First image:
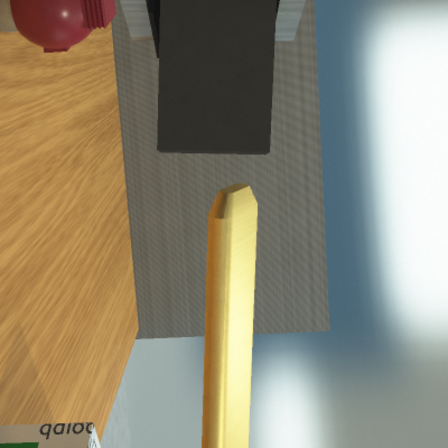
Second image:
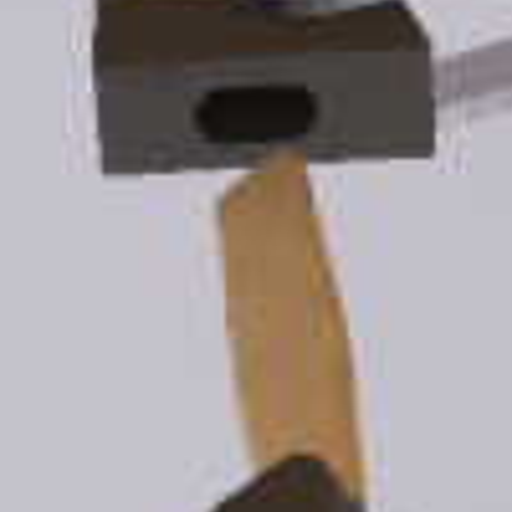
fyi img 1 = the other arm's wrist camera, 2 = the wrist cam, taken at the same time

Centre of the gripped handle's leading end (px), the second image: (258, 178)
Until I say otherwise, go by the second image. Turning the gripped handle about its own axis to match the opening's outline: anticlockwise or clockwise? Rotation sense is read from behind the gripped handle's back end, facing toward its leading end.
Clockwise
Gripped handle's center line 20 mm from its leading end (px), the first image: (230, 290)
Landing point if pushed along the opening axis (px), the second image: (252, 153)
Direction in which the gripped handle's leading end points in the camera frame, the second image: [0.12, -0.41, 0.91]
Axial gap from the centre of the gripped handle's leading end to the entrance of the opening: 11.3 mm
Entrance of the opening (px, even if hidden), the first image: (206, 128)
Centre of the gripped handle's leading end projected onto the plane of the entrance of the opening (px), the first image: (236, 127)
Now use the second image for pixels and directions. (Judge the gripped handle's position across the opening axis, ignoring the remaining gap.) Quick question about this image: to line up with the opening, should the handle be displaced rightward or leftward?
It should be displaced rightward.
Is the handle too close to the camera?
No.
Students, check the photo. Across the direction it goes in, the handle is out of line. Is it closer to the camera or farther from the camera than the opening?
Farther
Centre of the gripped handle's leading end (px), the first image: (234, 188)
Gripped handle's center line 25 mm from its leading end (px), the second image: (270, 245)
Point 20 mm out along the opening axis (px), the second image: (268, 158)
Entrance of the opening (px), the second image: (256, 114)
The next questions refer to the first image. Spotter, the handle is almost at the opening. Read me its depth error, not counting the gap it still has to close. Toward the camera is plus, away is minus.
-1.4 mm
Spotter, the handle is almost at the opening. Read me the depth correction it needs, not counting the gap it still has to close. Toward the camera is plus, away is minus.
+1.4 mm
